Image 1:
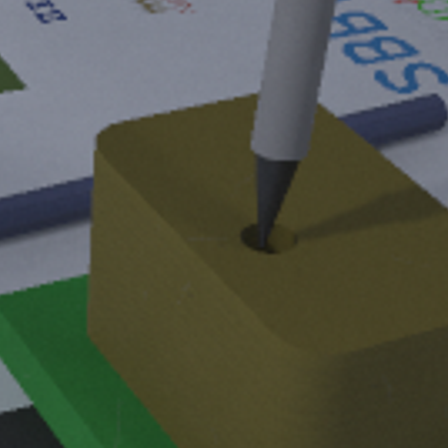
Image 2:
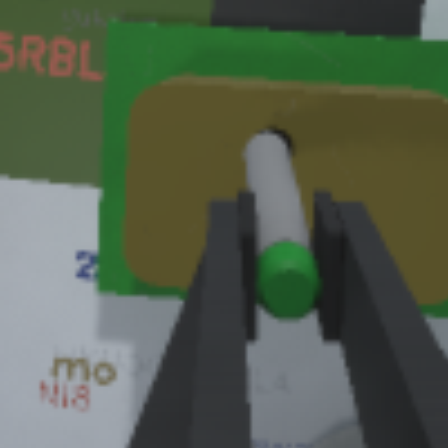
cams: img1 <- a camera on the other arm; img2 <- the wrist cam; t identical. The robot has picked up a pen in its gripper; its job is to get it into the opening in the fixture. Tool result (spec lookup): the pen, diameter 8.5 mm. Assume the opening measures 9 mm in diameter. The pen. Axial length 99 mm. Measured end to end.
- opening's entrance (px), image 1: [268, 237]
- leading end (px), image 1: [261, 246]
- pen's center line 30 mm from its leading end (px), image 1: [295, 57]
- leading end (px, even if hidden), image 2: [263, 137]
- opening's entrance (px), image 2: [272, 149]
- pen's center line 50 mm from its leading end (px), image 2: [273, 198]
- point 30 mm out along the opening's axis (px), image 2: [268, 165]
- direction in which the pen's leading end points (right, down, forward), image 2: [0.00, -0.27, 0.96]
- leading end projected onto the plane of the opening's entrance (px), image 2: [263, 137]
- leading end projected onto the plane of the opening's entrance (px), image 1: [261, 247]

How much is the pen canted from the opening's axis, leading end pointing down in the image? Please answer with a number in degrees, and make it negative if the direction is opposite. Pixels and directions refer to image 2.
-6

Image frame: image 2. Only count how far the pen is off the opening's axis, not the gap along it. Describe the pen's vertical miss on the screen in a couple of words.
Too far up

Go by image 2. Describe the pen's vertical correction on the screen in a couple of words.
Move it down

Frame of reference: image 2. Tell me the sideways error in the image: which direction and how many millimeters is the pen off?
Left, 1.8 mm

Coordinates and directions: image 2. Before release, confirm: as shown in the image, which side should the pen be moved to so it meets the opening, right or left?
Right

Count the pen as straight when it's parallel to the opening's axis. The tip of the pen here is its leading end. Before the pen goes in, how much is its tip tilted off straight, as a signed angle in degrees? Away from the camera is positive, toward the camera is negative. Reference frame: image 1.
-7°

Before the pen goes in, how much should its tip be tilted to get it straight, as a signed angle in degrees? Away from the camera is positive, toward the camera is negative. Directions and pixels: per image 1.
+7°

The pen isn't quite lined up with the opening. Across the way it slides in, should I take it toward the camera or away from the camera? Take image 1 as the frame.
away
